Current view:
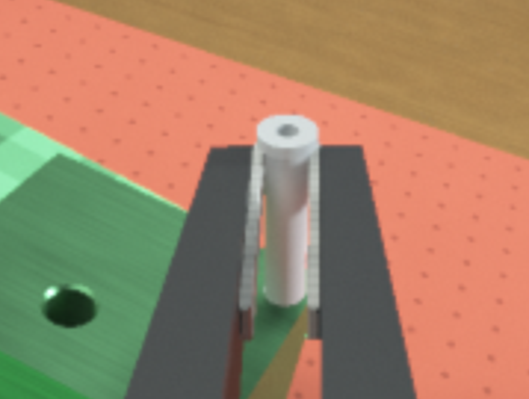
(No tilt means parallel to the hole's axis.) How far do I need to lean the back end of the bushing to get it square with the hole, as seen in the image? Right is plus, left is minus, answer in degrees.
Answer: 11°
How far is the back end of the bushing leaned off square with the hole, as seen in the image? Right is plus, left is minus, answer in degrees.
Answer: -11°
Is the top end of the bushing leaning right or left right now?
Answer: Left
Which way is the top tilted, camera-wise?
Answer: Away from the camera.
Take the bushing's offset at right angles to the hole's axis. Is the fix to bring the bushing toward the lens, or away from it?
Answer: Toward the lens, 8 mm.
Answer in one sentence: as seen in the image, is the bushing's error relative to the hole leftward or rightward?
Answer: Its error is rightward.
